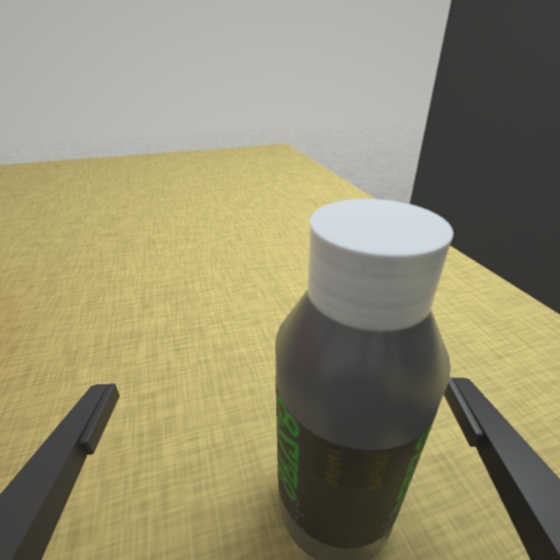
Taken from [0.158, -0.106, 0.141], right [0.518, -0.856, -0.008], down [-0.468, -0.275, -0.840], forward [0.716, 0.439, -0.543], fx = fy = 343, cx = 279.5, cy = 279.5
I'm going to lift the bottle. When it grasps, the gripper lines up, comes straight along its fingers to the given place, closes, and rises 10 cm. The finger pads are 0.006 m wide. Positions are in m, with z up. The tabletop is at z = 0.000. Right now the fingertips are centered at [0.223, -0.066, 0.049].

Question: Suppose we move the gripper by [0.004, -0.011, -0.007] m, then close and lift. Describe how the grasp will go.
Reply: It's held firmly, and lifts cleanly.
